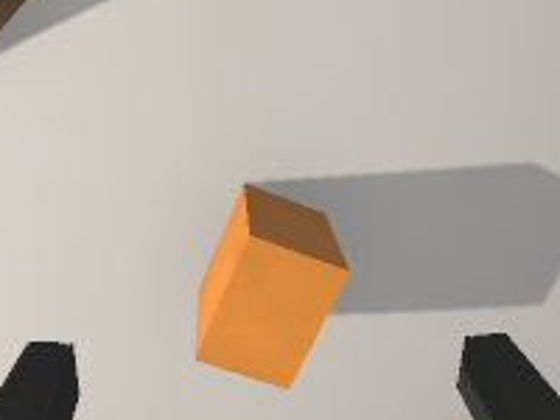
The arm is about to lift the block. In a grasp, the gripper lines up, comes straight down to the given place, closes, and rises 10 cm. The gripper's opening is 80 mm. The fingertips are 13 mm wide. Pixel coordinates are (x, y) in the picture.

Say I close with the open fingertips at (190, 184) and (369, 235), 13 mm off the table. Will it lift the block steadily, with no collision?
Yes.
